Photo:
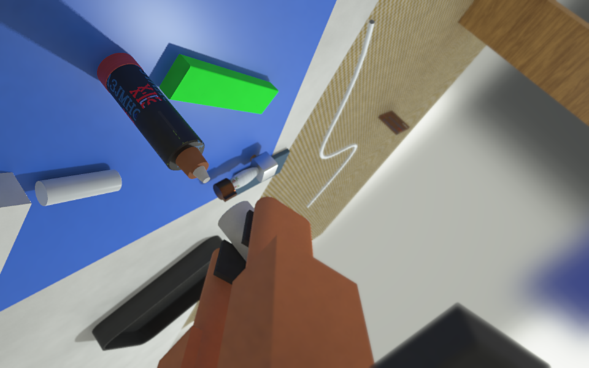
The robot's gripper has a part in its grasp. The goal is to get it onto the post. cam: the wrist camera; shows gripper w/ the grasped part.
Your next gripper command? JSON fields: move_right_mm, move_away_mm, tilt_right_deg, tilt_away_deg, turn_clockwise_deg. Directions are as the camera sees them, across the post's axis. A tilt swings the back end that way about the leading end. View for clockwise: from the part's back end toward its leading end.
{"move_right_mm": 0.0, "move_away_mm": 0.0, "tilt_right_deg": 0, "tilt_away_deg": 0, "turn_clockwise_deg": 0}
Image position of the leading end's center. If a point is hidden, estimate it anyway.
[233, 213]
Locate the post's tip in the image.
[206, 180]
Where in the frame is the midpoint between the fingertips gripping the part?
[260, 240]
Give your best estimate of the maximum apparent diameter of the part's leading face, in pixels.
39
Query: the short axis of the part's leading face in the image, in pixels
12
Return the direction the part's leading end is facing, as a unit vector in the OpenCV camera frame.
[-0.64, -0.72, 0.27]
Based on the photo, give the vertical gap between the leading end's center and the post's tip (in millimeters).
17.3
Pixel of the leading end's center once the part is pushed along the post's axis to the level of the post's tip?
[206, 180]
